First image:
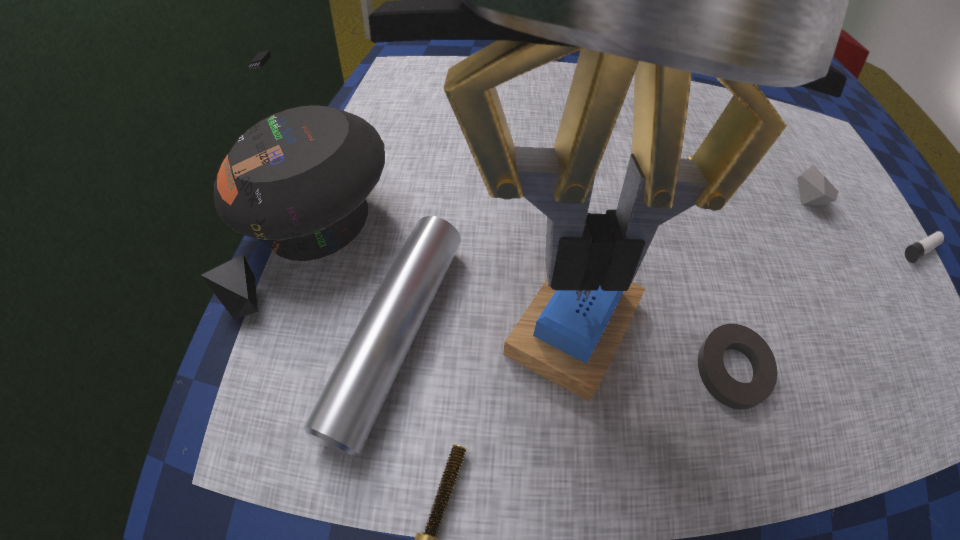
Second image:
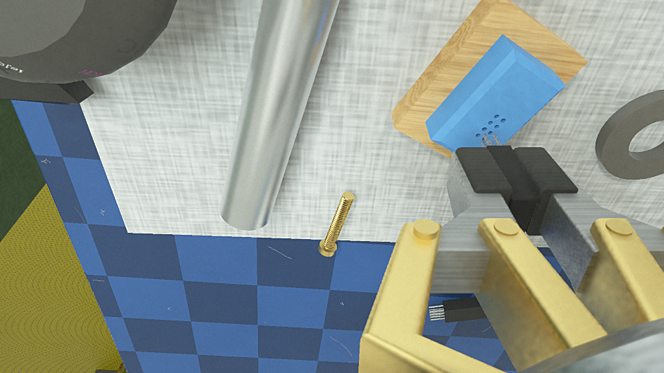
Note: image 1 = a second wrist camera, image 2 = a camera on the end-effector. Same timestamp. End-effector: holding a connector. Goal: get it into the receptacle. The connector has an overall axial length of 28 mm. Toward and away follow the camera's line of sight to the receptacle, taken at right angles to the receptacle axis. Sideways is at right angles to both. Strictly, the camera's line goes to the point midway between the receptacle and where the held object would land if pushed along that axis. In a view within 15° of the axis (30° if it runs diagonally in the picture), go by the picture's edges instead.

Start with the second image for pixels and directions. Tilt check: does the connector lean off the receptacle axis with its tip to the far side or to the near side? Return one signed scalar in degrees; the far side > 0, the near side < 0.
0
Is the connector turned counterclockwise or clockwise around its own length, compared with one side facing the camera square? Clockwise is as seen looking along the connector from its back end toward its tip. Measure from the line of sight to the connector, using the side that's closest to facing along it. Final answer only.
clockwise
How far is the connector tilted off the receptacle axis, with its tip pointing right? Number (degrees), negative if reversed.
0
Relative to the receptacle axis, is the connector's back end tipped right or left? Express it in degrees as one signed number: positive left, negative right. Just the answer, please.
0
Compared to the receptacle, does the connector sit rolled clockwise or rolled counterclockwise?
counterclockwise
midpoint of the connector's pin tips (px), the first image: [580, 289]
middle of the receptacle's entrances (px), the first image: [586, 304]
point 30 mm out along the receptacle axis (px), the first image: [607, 245]
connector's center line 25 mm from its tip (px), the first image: [597, 236]
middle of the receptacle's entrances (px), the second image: [490, 128]
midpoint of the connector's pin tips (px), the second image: [485, 146]
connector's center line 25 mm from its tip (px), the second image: [514, 207]
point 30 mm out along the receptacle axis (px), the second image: [524, 196]
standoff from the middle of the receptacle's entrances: 8.8 mm
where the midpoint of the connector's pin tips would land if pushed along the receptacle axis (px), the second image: [477, 128]
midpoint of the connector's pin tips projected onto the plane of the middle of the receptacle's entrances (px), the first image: [575, 304]
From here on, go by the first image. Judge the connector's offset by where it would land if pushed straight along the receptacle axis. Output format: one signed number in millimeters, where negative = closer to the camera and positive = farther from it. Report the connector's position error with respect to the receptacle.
-1.6
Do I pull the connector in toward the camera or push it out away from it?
Push it out away from the camera, 1.6 mm.
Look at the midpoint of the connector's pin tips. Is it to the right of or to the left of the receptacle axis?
left
